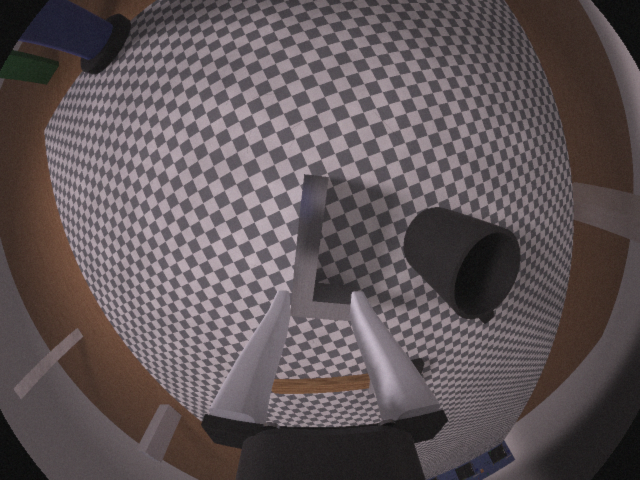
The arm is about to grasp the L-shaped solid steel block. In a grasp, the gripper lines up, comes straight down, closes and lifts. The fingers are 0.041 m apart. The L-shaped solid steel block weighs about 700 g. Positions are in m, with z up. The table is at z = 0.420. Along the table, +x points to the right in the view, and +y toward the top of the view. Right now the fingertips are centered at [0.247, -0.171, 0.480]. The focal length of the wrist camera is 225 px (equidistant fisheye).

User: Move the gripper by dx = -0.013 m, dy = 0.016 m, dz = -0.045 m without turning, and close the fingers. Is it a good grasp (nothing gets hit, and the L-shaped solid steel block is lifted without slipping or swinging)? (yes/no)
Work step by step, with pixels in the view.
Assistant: Open fingertips: [279, 258] and [328, 259]
Their height above the table: 0.016 m
Way in: clear.
The fingers overlap it by 0.019 m from their tips.
Width at the pads: 0.017 m
Once gripped, the pads press on it head-on.
Weight: about 700 g
Center of mass: [315, 262], 0.007 m horizontally from the middle of where it's gripped
The pads can hold that.
Answer: yes

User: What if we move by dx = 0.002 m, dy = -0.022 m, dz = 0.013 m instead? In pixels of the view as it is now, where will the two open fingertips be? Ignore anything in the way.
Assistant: [293, 341] and [354, 341]

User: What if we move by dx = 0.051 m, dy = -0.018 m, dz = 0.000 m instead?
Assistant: [363, 324] and [414, 320]

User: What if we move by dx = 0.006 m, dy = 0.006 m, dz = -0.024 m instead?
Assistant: [300, 280] and [353, 281]

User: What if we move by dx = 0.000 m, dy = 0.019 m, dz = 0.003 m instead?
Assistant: [287, 282] and [353, 282]
